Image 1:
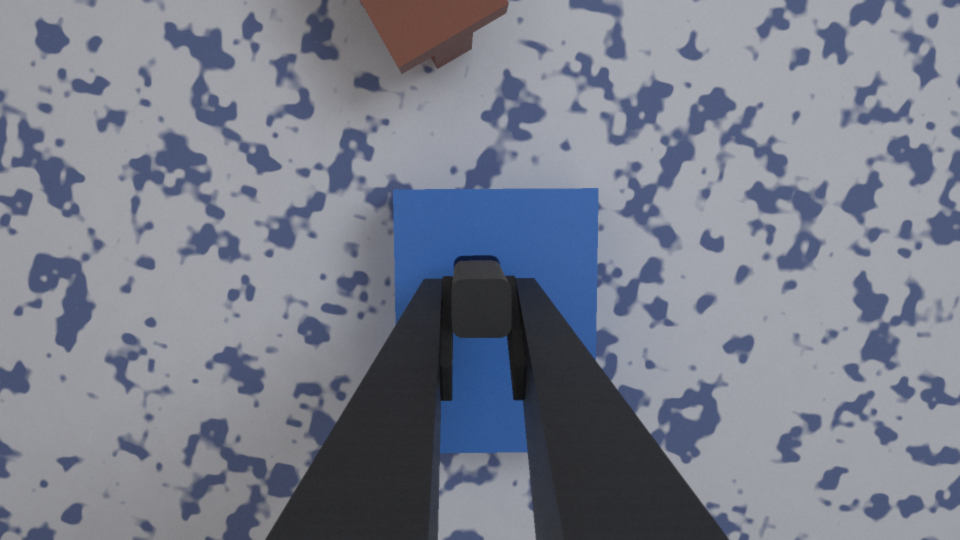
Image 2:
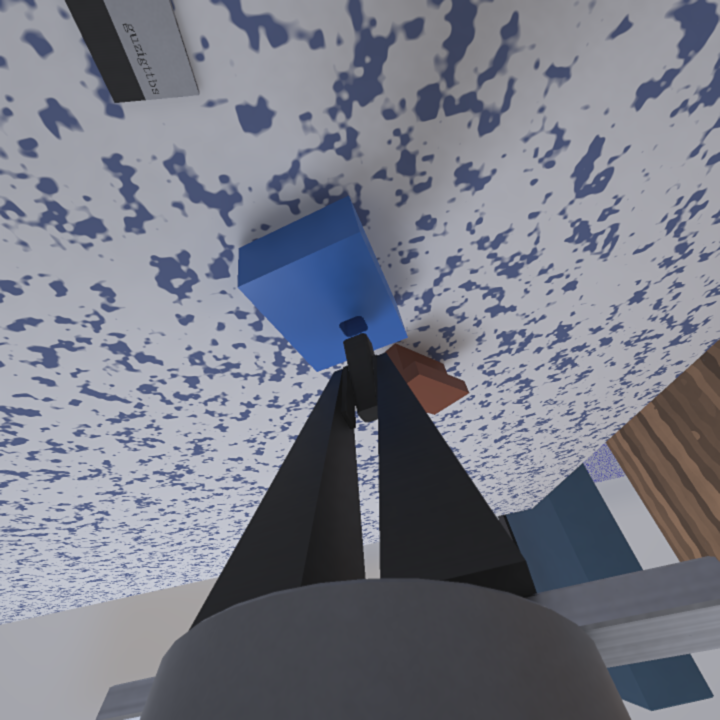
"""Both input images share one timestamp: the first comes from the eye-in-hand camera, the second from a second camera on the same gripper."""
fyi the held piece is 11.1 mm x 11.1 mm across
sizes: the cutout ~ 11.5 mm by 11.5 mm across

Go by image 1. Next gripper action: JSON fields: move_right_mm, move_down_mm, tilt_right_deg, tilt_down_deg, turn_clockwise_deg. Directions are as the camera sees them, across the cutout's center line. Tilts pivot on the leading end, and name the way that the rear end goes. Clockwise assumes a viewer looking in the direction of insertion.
{"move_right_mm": 0.0, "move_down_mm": 0.0, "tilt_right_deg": 0, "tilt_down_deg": 0, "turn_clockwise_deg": 0}
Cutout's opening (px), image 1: x=476, y=278
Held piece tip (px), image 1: x=477, y=284
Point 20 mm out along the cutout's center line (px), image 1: x=478, y=289
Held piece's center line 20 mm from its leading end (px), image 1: x=479, y=296
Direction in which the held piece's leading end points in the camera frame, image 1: [-0.01, -0.12, 0.99]
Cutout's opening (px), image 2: x=353, y=326
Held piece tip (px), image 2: x=357, y=343
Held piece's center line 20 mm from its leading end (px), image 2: x=366, y=380
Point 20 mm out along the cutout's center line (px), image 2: x=361, y=361
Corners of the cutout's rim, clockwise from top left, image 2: x=337, y=324, x=361, y=314, x=369, y=329, x=347, y=338
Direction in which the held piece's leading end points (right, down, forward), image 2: [-0.18, -0.79, 0.59]
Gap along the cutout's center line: 10.0 mm
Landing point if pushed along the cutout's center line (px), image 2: x=354, y=326
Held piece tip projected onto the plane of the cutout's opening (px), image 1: x=476, y=278
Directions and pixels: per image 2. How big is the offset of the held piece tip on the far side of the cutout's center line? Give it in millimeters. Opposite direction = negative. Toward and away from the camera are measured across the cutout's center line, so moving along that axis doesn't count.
0.0
